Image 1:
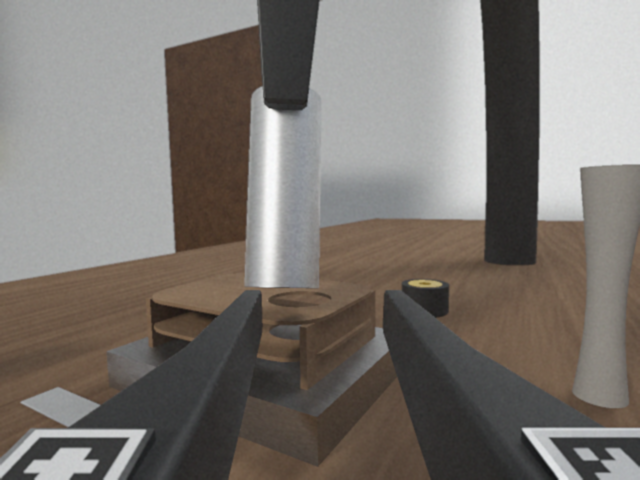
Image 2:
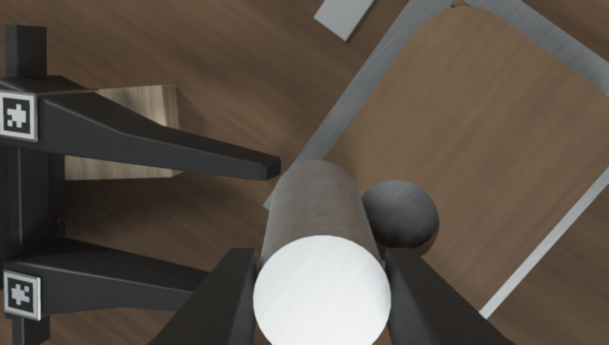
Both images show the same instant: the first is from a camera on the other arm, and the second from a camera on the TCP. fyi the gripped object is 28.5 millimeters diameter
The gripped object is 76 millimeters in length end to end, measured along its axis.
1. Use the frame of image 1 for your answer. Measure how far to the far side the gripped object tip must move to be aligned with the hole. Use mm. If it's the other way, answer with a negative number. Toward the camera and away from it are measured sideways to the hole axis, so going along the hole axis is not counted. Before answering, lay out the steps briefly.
Image 1: tip at [281, 287], hole at [299, 298]
Image 2: tip at [316, 202], hole at [395, 222]
Let g be the gap along the axis, d the offset away from image 1's camera, and s the offset to the right in image 1
s ≈ -7.3 mm
In image 1 it looks 4.4 mm out along the axis: 0.97 g + 0.25 d + 0.01 s = 4.4
In image 2 it looks -26.1 mm across the axis (right is positive): 0.95 d + 0.31 s = -26.1
Solving: g = 11.1 mm, d = -25.1 mm
So: 25.1
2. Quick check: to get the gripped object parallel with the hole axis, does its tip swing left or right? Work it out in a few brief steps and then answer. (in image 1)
Tip at [281, 287]
50 mm back along its center line: [285, 162]
If it were straight, that would be at [278, 155]
The difference has a component of 6.2 px right
At about 2.59 px/mm, that's 6.2 / 2.59 = 2.4 mm
Its tail end leans asin(2.4 / 50) = 3° that way, so its tip points left
So: right
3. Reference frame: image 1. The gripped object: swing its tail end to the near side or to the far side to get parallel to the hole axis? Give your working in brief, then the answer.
If it were straight, the gripped object would be seen about 77° from end-on
It's seen about 91° from end-on
Its tail end leans 91 - 77 = 14° to the far side, so its tip points to the near side
So: near side
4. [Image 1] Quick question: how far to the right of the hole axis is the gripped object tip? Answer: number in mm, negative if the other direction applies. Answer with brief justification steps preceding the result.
Tip at [281, 287], hole at [299, 298]
Gap along the axis ≈ 11.0 mm
Pushed straight in, it lands at [282, 315]
Its miss has a component of 17.5 px left
Scale that way ≈ 2.38 px/mm
Offset = 17.5 / 2.38 = 7.4 mm
So: -7.4
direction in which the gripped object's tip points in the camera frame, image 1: [-0.02, 0.99, -0.13]
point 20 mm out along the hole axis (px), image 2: [389, 238]
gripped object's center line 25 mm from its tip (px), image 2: [317, 226]
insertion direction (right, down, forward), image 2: [0.23, -0.16, 0.96]
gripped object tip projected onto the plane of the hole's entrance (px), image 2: [323, 195]
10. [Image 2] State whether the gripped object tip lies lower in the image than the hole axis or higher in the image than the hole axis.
higher
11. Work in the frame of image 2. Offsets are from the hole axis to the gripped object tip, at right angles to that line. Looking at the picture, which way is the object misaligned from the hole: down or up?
Up
